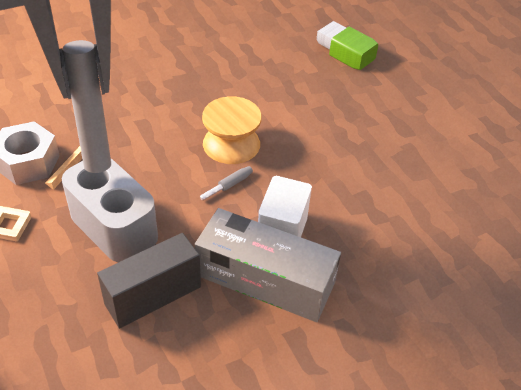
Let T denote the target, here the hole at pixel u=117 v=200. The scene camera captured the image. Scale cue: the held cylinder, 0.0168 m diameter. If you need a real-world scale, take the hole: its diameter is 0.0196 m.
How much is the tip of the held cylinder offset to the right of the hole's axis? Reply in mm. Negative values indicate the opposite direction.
-8.1
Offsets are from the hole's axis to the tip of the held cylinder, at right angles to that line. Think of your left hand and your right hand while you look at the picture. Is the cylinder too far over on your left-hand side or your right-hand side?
It's too far over on the left-hand side.
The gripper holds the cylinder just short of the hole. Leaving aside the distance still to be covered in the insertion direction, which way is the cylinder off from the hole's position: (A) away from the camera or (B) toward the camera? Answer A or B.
A
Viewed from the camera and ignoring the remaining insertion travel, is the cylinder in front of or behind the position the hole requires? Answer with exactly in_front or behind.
behind
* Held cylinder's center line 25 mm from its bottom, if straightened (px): [92, 135]
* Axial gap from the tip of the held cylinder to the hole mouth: 14.4 mm
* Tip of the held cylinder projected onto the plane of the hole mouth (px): [100, 180]
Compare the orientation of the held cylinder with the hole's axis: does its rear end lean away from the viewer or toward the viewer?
Away
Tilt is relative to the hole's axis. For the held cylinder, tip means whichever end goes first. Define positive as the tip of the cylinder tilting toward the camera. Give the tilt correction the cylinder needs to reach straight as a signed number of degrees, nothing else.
-9
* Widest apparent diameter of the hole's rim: 32 px
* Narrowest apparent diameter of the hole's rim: 23 px
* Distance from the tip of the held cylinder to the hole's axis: 20.6 mm
